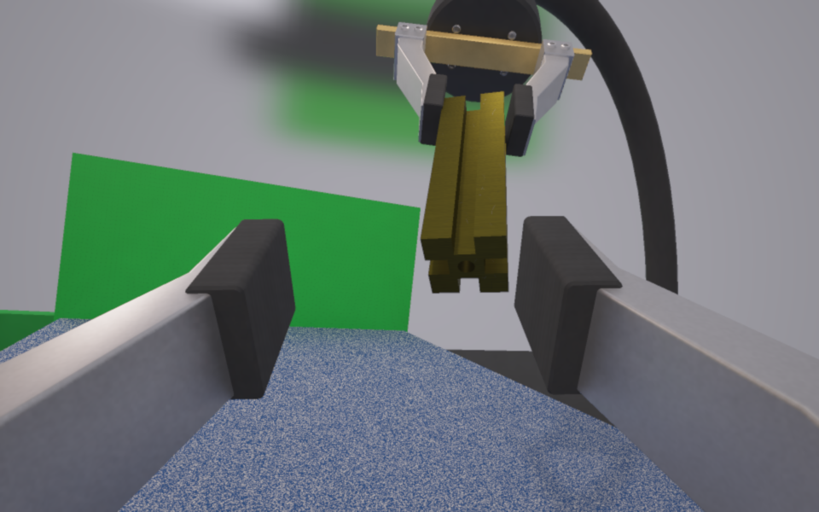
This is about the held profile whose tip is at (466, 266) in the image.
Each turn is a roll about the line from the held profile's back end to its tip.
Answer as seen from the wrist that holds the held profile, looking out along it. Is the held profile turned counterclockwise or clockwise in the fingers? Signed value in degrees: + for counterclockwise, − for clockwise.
-14

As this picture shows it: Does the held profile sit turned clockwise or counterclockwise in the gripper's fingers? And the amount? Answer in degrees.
counterclockwise, 14°

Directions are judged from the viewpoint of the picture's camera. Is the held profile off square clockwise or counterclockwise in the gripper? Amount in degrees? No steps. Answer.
counterclockwise, 14°
